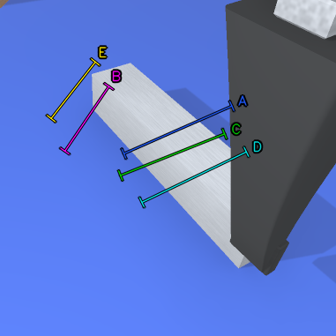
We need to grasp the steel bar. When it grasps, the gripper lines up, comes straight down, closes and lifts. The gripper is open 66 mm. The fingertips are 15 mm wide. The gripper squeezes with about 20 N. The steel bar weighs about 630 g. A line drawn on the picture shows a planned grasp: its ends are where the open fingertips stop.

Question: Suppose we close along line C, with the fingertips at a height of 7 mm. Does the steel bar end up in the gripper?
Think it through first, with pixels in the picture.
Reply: Open fingertips: (120, 175) and (224, 133)
Way in: clear.
The fingers overlap it by 16 mm from their tips.
Width at the pads: 25 mm
Once gripped, the pads press on it head-on.
Weight: about 630 g
Center of mass: (175, 148), 1 mm horizontally from the middle of where it's gripped
The pads can hold that.
Answer: Yes.
